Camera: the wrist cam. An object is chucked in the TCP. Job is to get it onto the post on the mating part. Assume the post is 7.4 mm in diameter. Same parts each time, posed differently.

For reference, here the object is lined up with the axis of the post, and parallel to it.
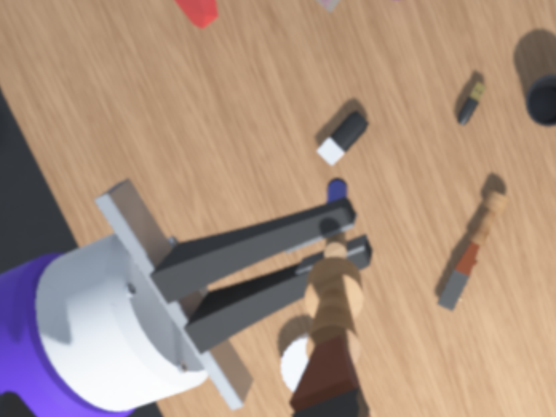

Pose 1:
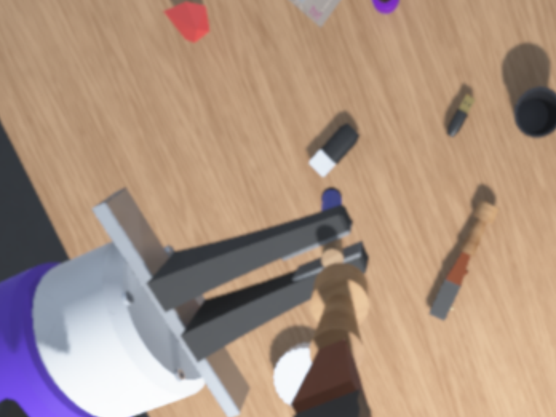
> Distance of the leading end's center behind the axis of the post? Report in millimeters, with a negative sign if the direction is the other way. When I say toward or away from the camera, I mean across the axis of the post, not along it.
-0.2
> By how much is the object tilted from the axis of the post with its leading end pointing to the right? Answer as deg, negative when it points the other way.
2.4
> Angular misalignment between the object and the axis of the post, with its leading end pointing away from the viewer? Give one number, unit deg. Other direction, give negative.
0.1
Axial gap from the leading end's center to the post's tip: 26.0 mm

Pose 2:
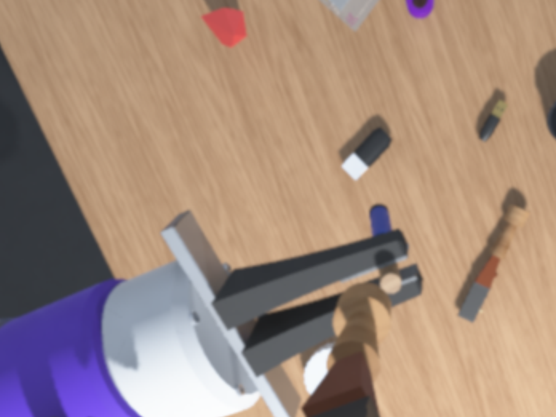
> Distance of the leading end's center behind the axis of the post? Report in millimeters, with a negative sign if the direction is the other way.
-6.4
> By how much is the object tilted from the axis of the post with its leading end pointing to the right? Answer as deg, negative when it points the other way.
4.9
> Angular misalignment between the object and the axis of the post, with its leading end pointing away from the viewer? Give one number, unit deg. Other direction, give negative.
6.1
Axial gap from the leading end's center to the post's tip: 31.0 mm

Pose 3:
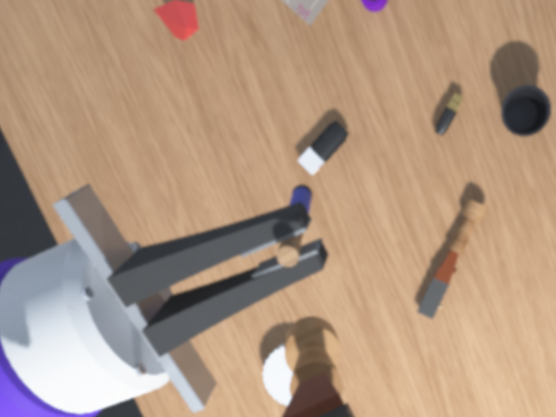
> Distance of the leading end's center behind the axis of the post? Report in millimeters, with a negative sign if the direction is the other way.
15.3
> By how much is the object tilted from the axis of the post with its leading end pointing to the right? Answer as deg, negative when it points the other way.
-2.3
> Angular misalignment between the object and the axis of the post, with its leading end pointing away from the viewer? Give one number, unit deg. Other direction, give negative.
12.0
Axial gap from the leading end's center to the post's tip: 30.4 mm

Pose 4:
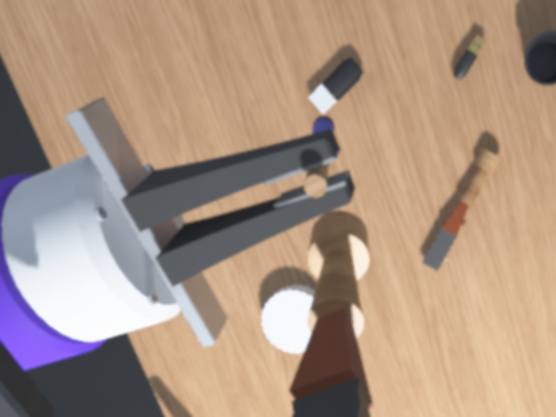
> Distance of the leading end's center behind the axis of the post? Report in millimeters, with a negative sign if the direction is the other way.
4.6
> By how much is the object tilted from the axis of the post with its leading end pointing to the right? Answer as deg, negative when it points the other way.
0.2
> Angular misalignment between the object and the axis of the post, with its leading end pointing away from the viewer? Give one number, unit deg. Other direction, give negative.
-6.6
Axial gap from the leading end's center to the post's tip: 29.6 mm

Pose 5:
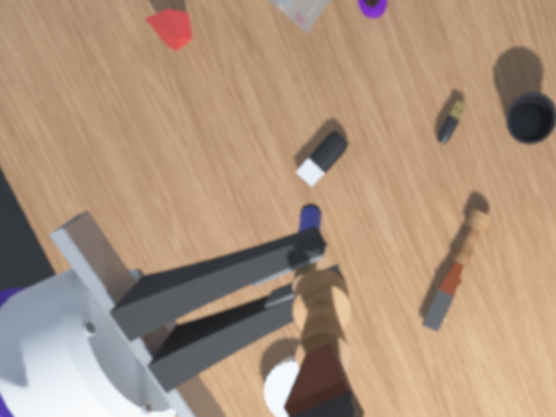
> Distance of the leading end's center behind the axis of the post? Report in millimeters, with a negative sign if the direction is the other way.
-2.0
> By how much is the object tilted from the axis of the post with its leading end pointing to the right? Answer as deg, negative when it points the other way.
-1.1
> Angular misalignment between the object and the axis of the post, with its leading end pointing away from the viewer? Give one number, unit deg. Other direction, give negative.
1.4
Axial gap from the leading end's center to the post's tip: 10.5 mm
